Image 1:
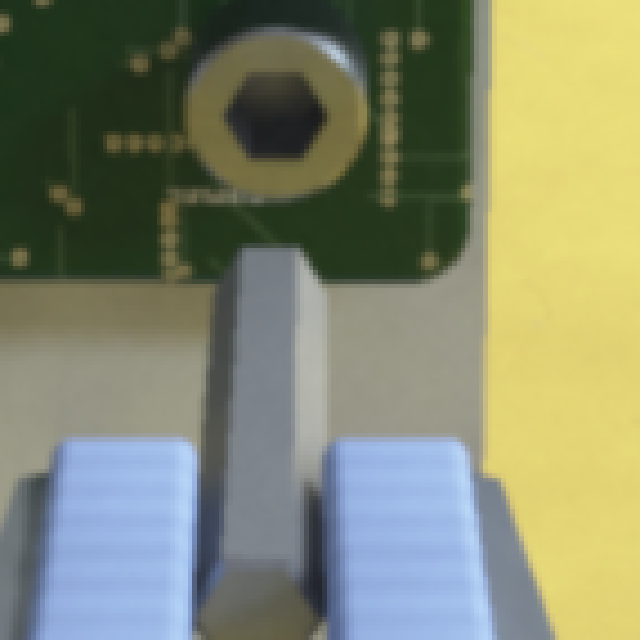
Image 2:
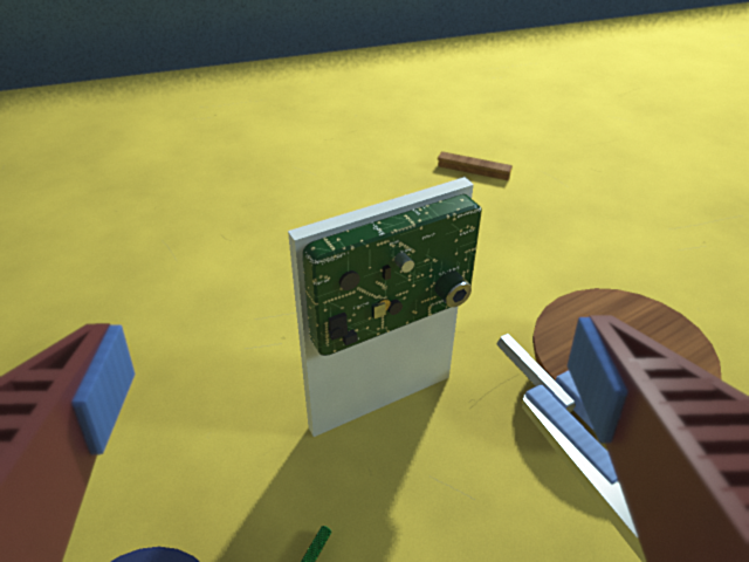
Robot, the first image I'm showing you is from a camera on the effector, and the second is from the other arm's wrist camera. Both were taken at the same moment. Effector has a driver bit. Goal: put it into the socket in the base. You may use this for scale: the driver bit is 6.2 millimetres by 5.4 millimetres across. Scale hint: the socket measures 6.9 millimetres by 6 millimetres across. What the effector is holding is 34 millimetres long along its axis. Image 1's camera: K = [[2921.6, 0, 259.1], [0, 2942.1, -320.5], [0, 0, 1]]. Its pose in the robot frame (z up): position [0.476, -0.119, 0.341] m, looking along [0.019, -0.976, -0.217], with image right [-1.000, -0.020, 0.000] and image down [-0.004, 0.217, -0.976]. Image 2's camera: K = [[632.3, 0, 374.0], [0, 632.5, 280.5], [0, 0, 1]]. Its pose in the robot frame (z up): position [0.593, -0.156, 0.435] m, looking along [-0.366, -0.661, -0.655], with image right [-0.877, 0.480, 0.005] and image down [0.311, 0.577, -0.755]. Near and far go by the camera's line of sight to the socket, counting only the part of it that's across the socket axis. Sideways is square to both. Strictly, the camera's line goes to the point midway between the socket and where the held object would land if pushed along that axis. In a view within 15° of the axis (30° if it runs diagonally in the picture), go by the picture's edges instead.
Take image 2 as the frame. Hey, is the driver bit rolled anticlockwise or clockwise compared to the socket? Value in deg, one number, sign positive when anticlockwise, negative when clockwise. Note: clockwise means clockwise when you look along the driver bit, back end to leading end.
0
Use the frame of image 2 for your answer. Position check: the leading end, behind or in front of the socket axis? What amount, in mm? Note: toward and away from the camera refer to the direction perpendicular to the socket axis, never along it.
0 mm
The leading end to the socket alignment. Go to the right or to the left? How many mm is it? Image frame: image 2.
0 mm
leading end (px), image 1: [269, 290]
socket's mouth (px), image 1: [275, 116]
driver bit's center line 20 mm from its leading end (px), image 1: [262, 462]
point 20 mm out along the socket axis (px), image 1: [270, 242]
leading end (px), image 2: [502, 340]
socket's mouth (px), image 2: [459, 295]
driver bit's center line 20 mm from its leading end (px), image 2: [539, 378]
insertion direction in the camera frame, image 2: [-0.48, -0.58, 0.66]
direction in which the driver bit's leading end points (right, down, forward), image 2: [-0.48, -0.58, 0.66]
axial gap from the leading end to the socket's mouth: 27 mm
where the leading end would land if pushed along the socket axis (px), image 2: [459, 295]
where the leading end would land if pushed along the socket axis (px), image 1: [276, 115]
